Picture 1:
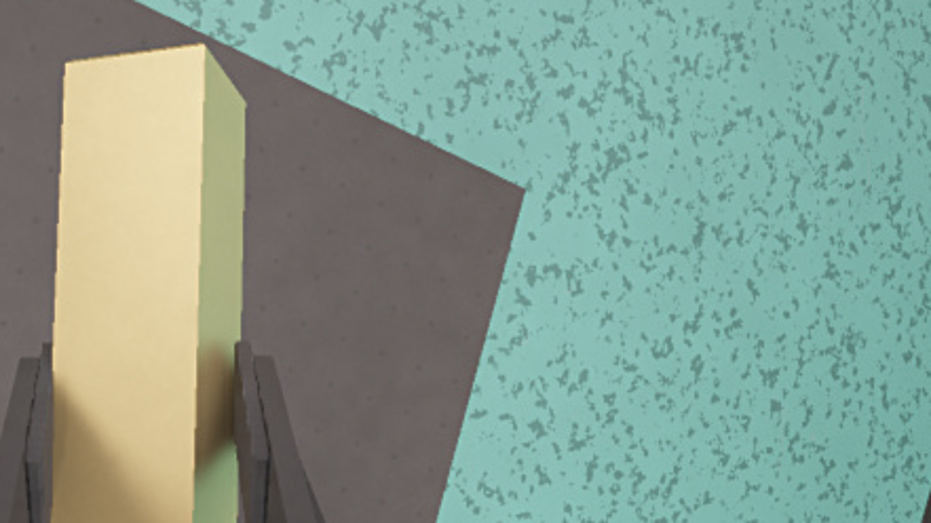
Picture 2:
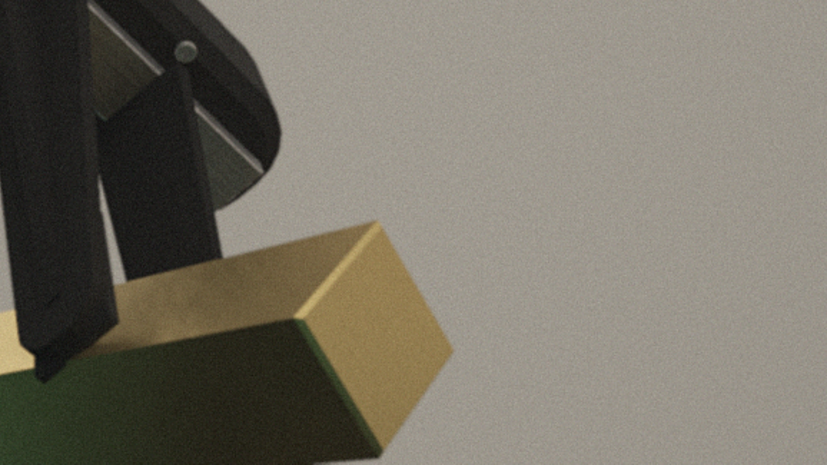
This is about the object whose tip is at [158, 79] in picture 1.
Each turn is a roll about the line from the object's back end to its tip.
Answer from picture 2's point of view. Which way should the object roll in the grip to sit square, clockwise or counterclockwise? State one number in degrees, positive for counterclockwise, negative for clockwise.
20
